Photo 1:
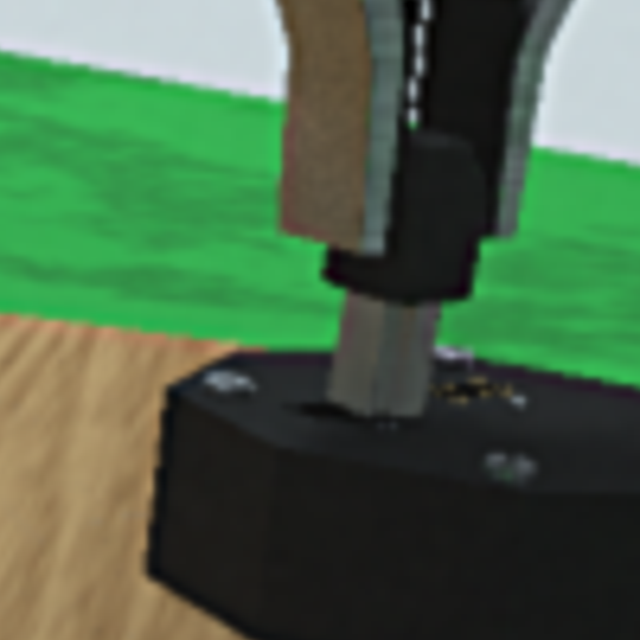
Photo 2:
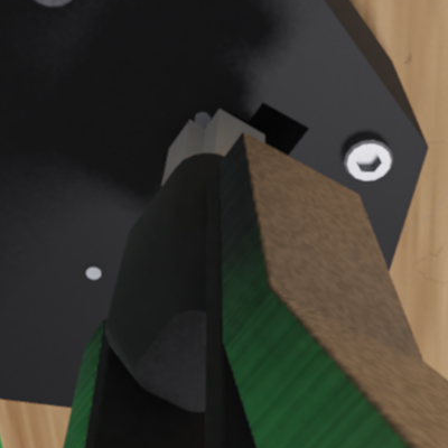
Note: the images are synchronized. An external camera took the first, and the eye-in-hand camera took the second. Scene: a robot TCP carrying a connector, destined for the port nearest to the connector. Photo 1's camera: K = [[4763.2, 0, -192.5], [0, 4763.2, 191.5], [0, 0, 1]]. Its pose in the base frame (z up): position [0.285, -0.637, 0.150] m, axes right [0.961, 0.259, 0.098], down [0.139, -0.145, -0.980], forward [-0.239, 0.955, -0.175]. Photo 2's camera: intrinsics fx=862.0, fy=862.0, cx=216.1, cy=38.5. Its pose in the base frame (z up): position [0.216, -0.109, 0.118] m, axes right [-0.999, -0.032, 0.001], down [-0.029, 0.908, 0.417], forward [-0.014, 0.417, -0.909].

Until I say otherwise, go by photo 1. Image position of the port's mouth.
(331, 409)

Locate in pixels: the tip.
(375, 405)

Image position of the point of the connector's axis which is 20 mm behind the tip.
(402, 251)

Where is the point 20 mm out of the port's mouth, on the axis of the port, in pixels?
(350, 254)

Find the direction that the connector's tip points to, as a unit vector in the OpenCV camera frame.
[-0.15, 0.97, 0.20]

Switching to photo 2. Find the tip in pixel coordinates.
(217, 154)

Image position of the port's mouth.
(259, 150)

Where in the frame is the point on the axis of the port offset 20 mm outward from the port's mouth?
(268, 251)

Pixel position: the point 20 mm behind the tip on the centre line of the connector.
(207, 256)

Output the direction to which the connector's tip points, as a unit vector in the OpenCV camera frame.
[0.05, -0.41, 0.91]

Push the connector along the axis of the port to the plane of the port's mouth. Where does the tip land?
(217, 148)

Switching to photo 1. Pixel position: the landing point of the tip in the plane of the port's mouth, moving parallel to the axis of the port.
(373, 416)

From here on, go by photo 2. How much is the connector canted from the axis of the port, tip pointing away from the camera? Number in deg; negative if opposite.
0.7

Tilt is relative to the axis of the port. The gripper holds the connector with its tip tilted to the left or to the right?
The tip is tilted to the right.

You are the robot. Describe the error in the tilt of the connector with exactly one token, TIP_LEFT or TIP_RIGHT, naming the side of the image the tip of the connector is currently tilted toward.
TIP_RIGHT

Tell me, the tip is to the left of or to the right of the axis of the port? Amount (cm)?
left, 0.54 cm

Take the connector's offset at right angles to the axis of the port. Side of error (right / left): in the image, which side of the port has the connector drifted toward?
Left

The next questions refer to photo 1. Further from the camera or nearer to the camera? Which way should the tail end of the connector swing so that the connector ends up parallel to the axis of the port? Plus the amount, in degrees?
further, 0.9°
